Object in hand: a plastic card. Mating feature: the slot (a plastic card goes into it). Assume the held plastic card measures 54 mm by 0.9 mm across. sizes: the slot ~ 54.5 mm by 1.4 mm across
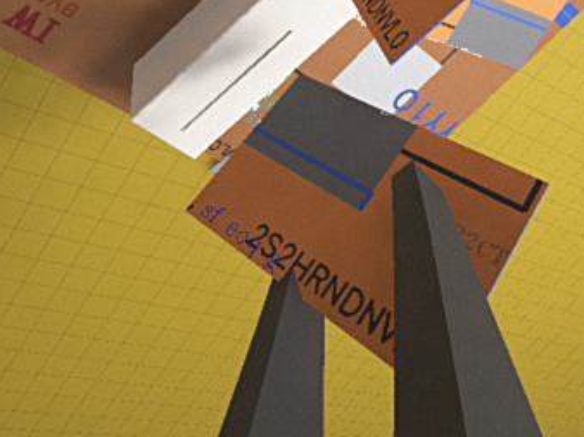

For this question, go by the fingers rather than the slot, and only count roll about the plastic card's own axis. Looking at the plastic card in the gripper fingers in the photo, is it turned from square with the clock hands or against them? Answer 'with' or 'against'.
with

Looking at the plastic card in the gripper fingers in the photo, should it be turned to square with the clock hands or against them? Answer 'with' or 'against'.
against

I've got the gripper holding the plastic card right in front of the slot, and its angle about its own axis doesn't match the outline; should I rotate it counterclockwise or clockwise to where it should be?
Rotate it 15° counterclockwise.

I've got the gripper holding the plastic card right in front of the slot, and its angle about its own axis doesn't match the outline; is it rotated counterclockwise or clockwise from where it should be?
It's rotated 15° clockwise from where it should be.

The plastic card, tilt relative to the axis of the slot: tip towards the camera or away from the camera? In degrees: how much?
away, 3°

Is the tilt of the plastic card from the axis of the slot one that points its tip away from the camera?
yes

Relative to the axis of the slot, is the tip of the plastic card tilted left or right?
left

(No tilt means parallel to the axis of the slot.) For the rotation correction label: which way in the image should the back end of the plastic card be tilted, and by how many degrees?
Left, 34°

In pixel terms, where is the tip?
(246, 137)

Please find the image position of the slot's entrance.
(235, 81)

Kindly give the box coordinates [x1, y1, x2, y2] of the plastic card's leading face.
[187, 76, 298, 207]

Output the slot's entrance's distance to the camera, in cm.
21.7 cm

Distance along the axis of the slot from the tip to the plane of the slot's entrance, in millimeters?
31.2 mm

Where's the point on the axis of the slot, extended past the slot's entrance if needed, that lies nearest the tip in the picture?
(246, 138)

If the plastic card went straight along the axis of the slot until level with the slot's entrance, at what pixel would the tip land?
(235, 81)
